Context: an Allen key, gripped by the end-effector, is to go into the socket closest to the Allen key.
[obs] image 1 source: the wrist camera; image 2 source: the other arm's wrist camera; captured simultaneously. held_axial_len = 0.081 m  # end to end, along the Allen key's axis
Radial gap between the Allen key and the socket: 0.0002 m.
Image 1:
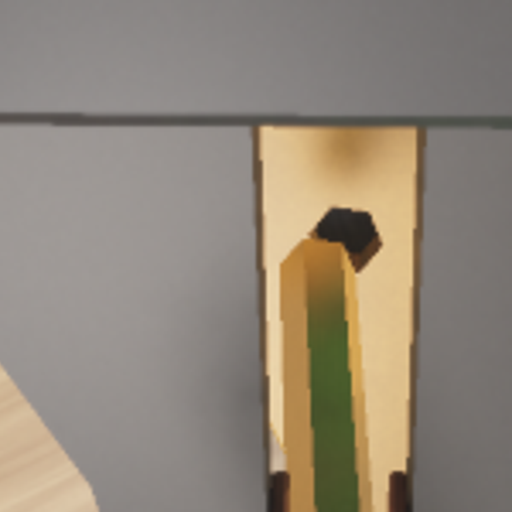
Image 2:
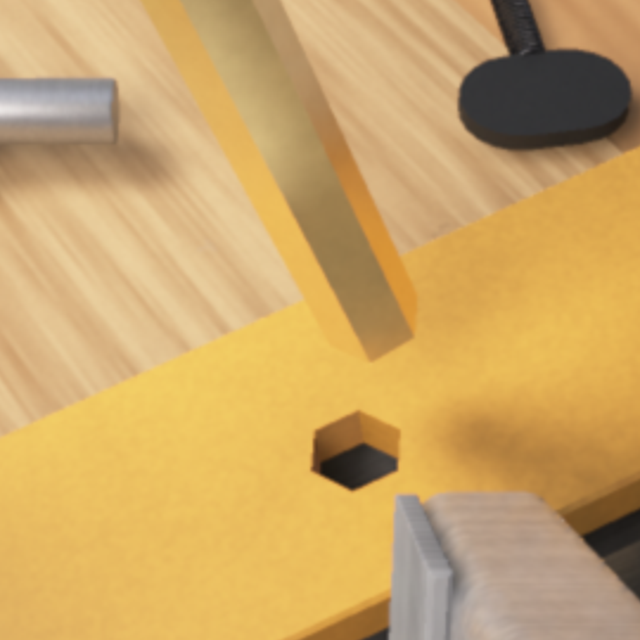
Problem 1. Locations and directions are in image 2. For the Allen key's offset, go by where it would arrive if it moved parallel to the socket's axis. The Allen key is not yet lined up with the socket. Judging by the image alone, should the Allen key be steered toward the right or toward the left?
Toward the left

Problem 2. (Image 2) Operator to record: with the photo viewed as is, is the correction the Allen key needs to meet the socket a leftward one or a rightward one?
Leftward

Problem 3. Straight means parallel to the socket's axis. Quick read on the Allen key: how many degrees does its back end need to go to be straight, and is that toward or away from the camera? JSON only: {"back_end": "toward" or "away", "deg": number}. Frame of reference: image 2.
{"back_end": "away", "deg": 3}

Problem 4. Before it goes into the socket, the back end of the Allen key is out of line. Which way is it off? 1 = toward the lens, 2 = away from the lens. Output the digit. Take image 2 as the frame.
1

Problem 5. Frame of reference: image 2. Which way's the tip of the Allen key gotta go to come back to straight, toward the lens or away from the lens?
Toward

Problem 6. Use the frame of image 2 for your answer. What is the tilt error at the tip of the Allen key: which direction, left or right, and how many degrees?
Right, 11°

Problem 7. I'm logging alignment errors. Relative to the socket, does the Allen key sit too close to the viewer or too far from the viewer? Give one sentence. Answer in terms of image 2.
It sits too far from the viewer.
